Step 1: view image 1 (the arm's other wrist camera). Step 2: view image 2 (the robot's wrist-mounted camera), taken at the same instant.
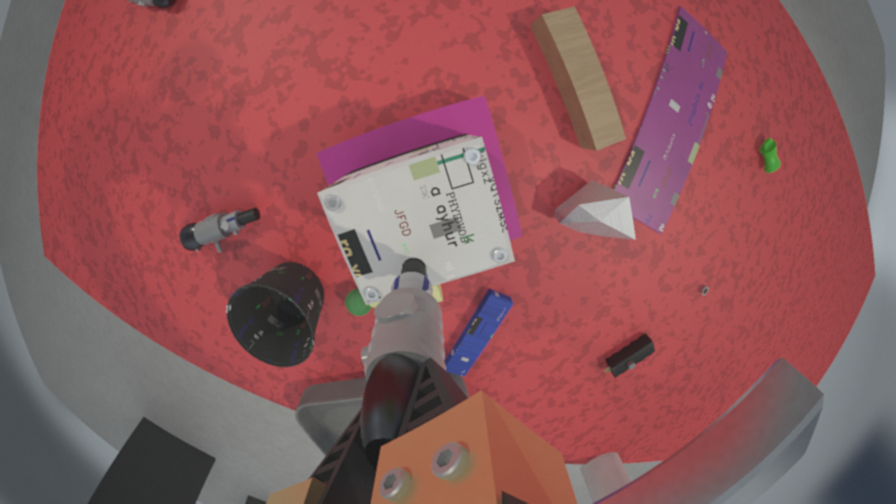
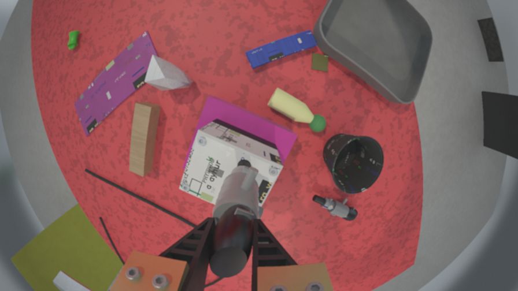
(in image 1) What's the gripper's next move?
It's lined up and straight, so push it straight in.
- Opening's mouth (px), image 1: (414, 269)
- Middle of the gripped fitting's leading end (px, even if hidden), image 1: (413, 270)
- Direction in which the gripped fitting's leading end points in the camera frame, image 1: [-0.05, -0.36, 0.93]
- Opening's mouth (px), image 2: (244, 166)
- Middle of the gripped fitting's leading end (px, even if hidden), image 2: (244, 167)
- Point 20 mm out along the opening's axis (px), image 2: (242, 178)
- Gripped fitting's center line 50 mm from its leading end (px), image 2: (236, 207)
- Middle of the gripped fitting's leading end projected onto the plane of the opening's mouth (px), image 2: (244, 166)
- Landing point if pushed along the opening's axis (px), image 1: (413, 269)
